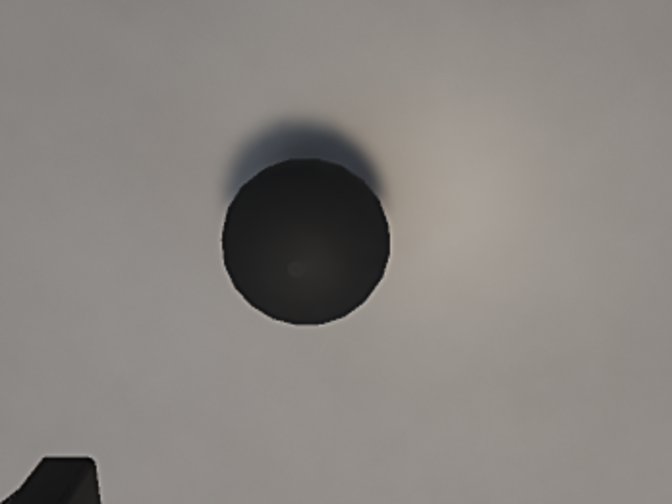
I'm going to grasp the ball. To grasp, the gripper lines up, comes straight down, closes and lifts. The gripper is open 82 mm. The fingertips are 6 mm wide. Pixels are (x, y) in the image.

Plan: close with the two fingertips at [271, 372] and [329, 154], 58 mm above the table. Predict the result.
It slips out of the fingers as they lift.
